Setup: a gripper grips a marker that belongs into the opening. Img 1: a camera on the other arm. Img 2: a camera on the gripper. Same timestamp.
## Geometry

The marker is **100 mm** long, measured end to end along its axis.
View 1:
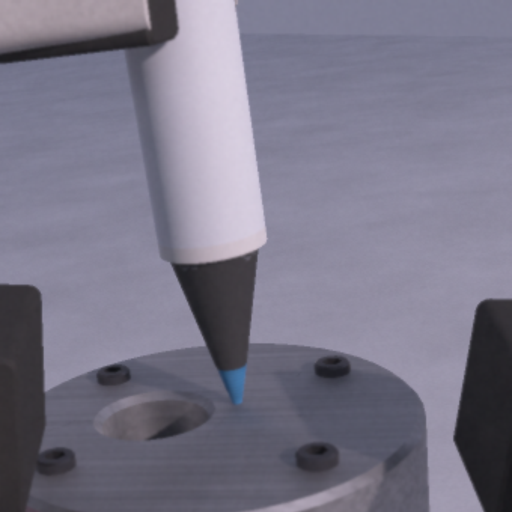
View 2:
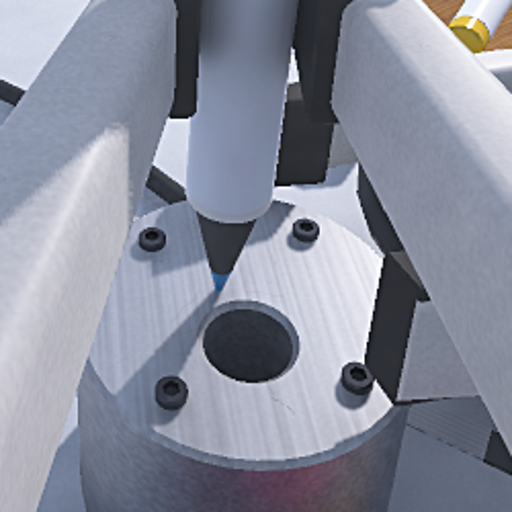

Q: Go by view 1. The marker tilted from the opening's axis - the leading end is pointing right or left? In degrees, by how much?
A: right, 3°
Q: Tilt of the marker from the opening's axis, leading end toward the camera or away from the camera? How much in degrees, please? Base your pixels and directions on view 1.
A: 0°
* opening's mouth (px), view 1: (154, 414)
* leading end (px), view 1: (237, 402)
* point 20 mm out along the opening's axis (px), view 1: (136, 286)
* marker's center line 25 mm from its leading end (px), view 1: (212, 240)
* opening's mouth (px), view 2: (248, 339)
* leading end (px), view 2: (219, 288)
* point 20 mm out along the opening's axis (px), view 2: (255, 254)
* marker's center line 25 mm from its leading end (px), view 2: (229, 187)
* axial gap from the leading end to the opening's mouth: 0.02 cm
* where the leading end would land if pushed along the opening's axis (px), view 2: (219, 289)
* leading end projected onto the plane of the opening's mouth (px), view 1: (237, 403)
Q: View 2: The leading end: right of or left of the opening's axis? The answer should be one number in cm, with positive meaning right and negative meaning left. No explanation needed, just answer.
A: -0.59
